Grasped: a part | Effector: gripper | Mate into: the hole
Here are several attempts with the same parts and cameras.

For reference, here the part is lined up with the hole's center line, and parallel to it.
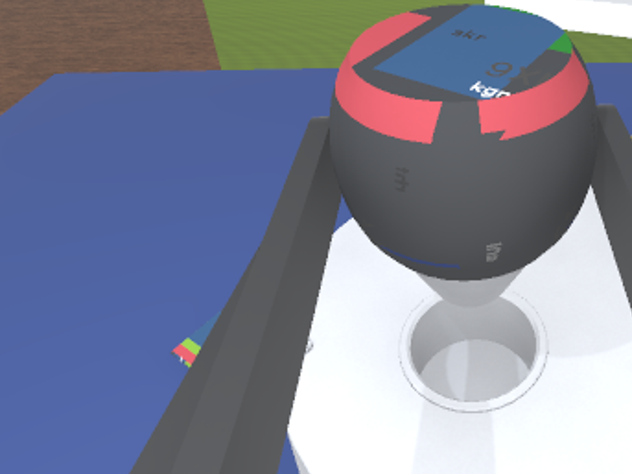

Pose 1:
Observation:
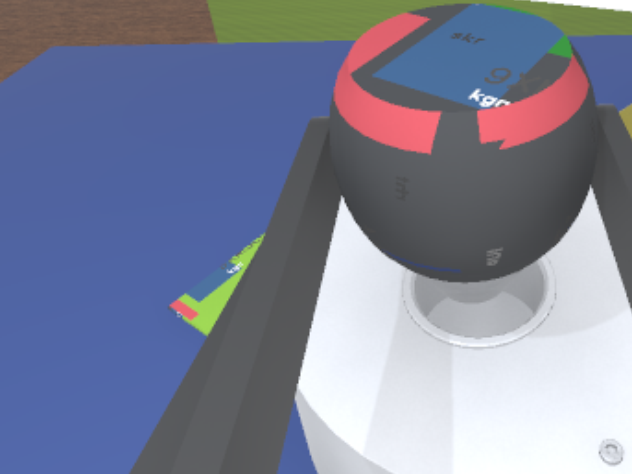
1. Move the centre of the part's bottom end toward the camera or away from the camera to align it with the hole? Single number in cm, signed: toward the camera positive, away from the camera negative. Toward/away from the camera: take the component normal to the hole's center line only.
-0.26
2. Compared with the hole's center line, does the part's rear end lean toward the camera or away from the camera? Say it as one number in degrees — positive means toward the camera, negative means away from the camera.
+2
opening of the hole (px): (479, 279)
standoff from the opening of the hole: 0.55 cm

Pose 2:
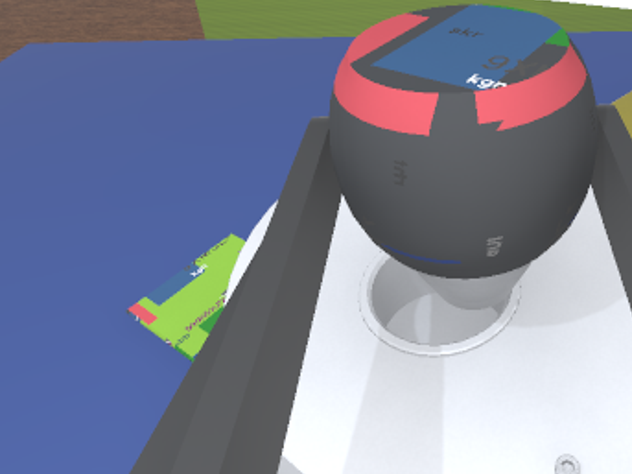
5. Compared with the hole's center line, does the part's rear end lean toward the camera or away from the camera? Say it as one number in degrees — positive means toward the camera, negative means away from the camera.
-2
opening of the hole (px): (439, 282)
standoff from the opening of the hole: 0.06 cm
